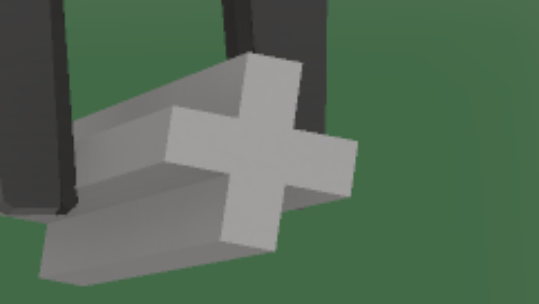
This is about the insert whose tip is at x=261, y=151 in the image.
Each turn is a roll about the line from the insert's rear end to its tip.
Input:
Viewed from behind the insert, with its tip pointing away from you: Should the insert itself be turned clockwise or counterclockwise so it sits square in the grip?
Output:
Clockwise
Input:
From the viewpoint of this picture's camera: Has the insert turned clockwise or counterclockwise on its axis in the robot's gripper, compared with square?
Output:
Clockwise
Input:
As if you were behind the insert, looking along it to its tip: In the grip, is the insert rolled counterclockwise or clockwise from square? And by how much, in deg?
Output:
12° counterclockwise
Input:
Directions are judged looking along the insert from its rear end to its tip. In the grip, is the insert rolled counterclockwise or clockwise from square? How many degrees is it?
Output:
12° counterclockwise
